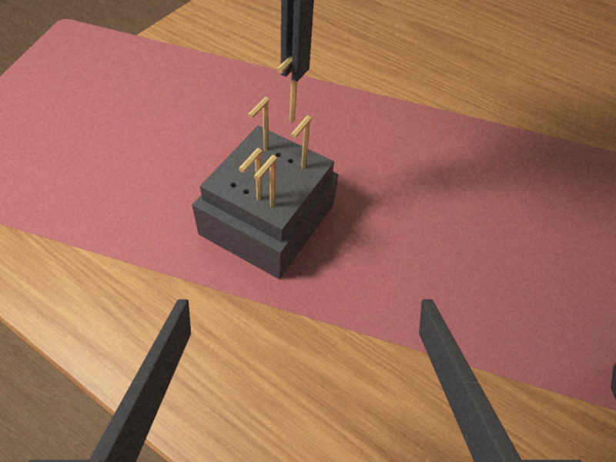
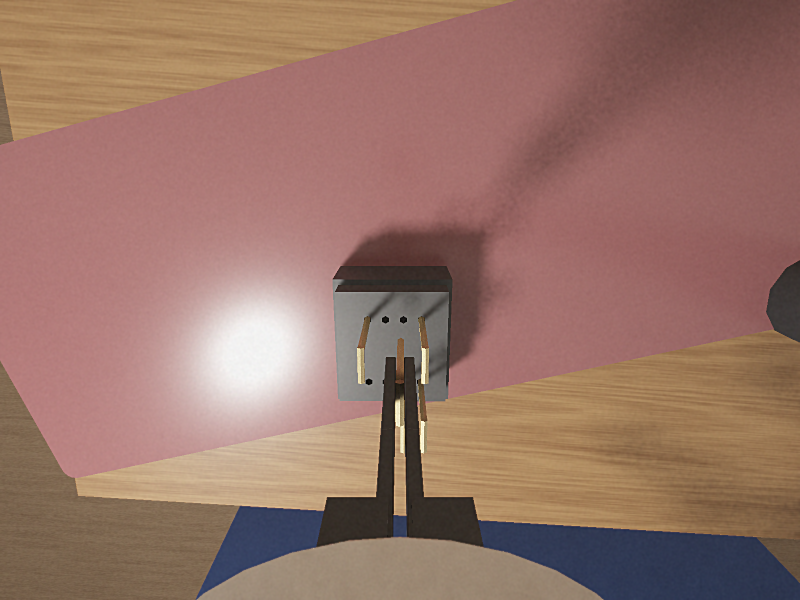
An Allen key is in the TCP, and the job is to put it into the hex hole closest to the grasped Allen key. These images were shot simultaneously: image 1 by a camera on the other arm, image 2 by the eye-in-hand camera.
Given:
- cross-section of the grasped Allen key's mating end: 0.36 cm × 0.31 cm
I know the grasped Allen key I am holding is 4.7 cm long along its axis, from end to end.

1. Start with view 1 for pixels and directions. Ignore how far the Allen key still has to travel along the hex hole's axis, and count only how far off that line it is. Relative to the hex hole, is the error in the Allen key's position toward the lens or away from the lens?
Away from the lens
